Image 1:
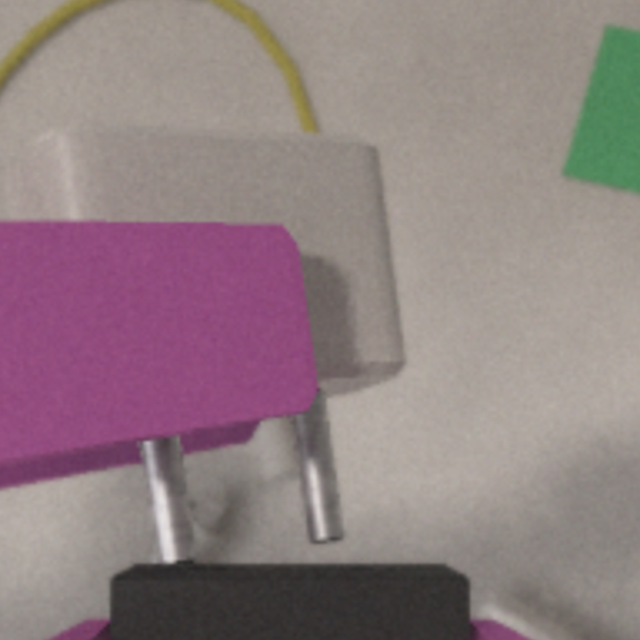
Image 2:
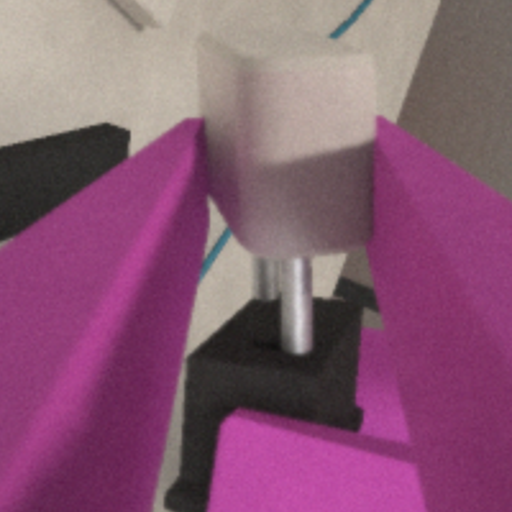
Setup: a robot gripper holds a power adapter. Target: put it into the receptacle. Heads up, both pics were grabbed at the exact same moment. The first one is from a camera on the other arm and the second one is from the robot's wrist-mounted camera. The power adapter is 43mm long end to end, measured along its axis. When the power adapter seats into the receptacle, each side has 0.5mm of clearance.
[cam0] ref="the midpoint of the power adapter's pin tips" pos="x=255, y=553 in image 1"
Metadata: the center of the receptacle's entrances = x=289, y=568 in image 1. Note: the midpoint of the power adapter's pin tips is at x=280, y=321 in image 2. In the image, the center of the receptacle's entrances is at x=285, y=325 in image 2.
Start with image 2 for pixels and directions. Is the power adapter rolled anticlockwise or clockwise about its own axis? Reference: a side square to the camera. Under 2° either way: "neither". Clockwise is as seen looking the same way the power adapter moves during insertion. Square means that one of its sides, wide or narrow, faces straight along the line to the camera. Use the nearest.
Anticlockwise
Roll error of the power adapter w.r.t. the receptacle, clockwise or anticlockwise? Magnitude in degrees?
Anticlockwise, 29°
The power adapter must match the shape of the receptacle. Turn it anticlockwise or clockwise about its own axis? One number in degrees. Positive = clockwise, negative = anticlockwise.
29
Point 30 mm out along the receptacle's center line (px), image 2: x=298, y=137
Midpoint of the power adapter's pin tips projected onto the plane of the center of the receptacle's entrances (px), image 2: x=279, y=332
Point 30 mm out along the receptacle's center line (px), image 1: x=289, y=293
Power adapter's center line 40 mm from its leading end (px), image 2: x=276, y=62
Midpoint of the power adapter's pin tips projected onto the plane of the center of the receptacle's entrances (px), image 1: x=255, y=568
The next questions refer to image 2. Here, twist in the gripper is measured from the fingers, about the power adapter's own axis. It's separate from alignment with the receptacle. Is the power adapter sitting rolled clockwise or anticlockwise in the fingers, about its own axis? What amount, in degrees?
Anticlockwise, 14°
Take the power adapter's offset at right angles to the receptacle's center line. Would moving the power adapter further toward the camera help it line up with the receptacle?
No
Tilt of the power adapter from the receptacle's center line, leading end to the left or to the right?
Right
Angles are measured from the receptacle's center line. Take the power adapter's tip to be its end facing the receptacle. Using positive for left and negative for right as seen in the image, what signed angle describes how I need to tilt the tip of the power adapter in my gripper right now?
5°
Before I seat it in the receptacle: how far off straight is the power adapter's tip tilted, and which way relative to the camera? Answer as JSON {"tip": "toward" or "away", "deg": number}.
{"tip": "away", "deg": 7}
